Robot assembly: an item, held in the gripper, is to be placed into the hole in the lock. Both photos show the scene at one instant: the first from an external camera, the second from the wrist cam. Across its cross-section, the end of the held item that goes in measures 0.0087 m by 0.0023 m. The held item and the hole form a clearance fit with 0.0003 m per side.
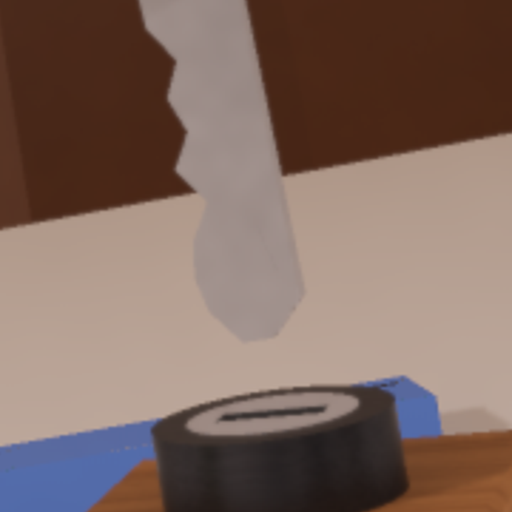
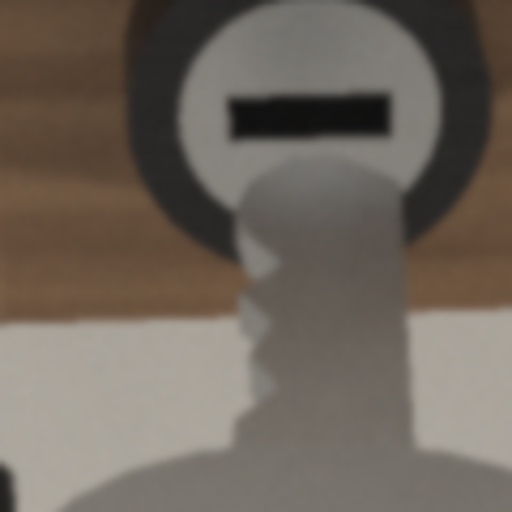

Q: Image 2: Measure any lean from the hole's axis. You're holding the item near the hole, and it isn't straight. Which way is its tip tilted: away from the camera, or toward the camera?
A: away
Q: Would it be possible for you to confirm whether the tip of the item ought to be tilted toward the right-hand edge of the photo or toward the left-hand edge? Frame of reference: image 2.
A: It ought to be tilted toward the left-hand edge.
